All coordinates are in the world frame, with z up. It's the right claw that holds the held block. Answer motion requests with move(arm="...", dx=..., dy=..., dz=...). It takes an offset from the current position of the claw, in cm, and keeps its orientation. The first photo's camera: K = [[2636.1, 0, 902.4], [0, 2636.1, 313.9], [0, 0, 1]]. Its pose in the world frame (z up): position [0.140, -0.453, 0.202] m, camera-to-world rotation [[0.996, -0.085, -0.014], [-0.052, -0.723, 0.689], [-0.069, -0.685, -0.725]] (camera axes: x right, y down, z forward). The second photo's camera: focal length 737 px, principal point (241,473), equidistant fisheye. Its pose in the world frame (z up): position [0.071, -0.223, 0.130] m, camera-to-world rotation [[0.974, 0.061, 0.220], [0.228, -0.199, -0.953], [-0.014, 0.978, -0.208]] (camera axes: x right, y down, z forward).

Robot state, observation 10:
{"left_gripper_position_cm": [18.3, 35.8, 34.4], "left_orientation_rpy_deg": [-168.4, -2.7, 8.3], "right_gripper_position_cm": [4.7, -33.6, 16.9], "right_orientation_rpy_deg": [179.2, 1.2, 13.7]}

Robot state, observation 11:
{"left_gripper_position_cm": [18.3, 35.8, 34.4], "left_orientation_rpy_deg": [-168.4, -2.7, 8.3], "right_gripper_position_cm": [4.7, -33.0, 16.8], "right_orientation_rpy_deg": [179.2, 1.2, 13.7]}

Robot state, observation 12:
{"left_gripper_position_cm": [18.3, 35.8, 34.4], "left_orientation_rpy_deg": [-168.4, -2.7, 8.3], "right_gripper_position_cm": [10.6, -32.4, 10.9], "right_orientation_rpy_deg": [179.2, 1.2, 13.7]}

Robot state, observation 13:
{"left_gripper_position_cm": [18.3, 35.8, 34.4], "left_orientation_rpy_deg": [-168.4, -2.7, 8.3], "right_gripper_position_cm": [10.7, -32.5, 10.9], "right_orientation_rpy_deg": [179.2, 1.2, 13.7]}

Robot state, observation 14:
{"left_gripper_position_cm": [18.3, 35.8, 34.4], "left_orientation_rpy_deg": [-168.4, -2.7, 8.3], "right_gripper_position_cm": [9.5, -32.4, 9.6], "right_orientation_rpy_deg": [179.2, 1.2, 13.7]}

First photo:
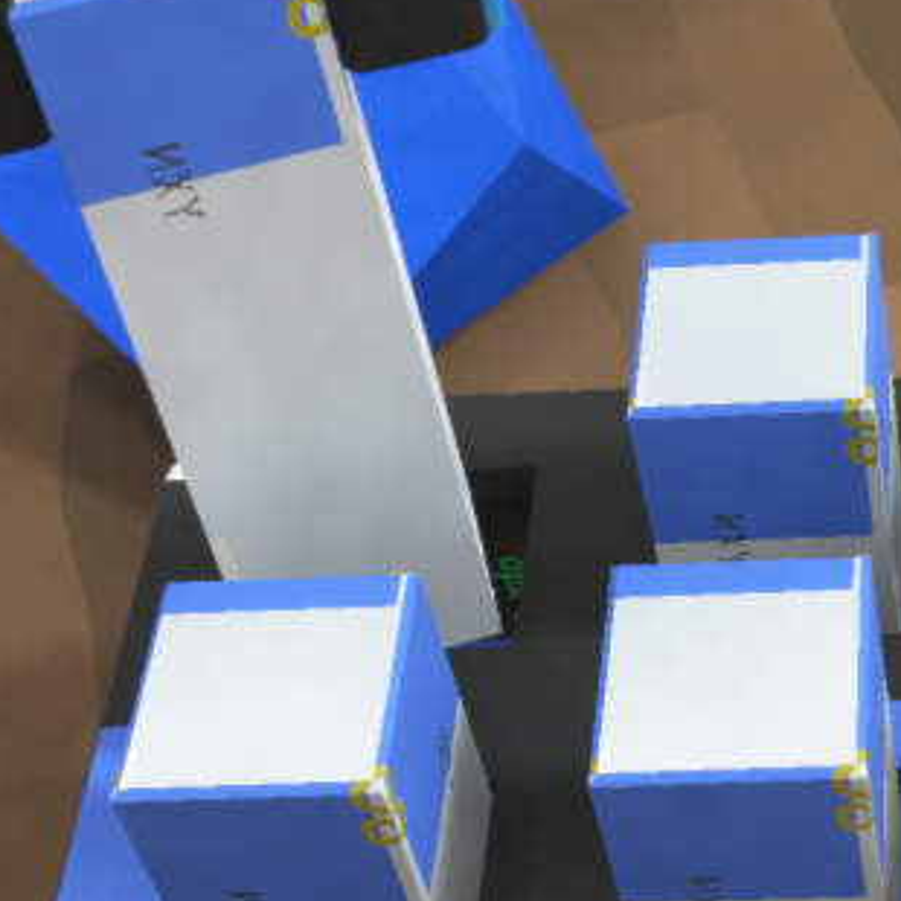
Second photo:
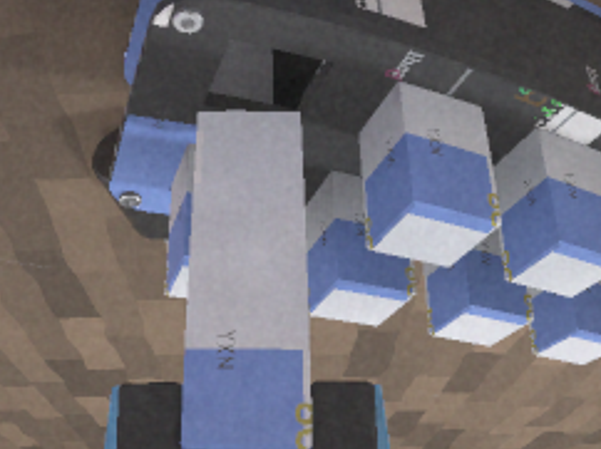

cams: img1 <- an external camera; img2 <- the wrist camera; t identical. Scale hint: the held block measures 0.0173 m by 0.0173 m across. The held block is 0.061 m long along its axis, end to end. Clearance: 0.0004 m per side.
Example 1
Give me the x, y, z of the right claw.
[9.5, -32.4, 9.6]
